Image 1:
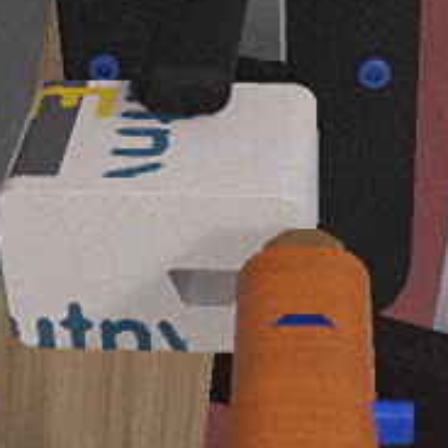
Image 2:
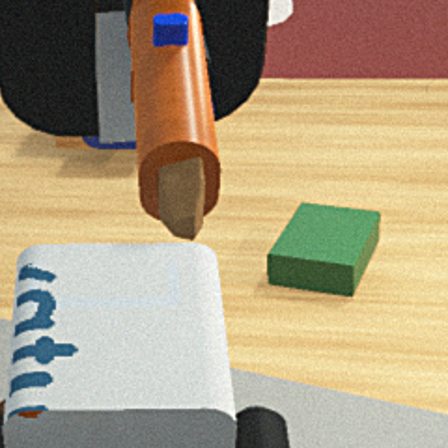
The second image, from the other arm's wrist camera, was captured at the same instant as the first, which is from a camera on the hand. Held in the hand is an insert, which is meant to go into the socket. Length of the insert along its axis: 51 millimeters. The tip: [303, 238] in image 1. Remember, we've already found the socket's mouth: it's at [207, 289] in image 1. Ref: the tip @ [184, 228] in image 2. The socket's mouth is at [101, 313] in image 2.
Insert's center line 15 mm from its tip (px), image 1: [303, 341]
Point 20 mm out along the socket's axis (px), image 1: [184, 428]
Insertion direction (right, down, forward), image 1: [0.03, -0.54, 0.84]
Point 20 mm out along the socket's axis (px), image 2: [101, 192]
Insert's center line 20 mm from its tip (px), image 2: [172, 107]
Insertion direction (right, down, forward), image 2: [0.01, 0.58, -0.81]
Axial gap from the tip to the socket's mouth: 2.3 mm
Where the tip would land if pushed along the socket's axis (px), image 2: [185, 243]
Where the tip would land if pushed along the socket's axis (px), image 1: [305, 224]
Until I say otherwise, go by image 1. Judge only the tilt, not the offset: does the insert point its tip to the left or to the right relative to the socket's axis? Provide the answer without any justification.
Left
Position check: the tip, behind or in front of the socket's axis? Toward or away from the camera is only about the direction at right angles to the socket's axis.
In front
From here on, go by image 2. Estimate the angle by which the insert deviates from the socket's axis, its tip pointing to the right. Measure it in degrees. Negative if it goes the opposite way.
1
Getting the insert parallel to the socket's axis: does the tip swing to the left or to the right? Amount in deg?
1° left
